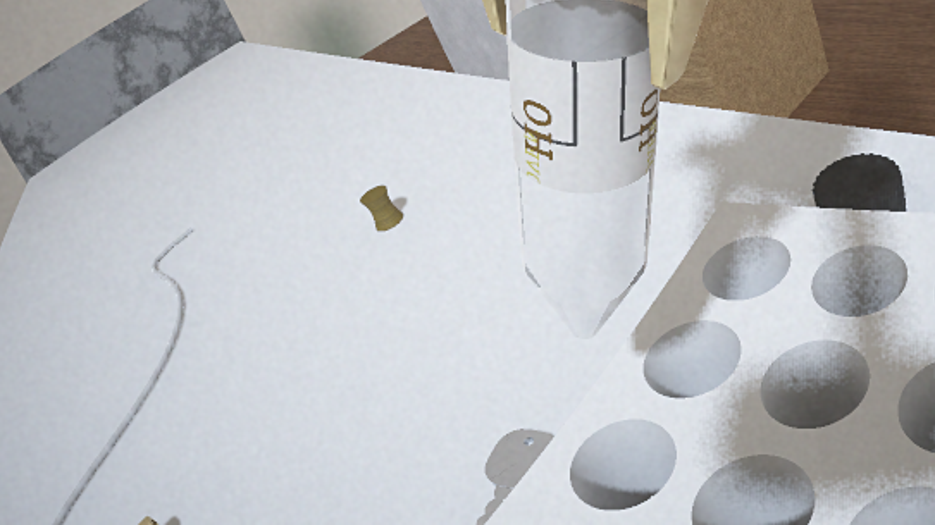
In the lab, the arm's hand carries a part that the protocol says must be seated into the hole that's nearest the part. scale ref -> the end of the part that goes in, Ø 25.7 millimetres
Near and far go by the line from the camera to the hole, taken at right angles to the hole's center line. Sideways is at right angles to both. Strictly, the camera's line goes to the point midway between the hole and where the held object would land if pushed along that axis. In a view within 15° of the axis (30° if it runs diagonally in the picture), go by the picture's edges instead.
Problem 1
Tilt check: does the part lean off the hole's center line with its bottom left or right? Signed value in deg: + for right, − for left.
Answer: -18
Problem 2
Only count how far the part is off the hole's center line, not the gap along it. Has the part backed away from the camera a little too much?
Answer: Yes
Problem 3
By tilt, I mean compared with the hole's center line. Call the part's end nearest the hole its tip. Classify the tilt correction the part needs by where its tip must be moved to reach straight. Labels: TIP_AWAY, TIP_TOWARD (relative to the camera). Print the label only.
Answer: TIP_TOWARD
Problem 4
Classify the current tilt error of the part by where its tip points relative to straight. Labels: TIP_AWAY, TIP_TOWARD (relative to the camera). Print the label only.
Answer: TIP_AWAY
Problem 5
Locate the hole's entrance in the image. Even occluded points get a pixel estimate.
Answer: (622, 463)
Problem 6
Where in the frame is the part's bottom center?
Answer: (584, 328)
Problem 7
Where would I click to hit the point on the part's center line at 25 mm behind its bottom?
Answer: (584, 247)
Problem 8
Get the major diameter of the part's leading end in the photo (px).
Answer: 29
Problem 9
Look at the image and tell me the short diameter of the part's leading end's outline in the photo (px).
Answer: 21
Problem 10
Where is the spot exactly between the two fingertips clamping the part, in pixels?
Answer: (582, 54)
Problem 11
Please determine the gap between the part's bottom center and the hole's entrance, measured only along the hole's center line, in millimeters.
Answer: 44.2
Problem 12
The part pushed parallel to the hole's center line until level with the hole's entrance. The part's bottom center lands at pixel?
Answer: (644, 434)
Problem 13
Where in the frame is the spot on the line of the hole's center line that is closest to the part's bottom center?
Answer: (556, 360)
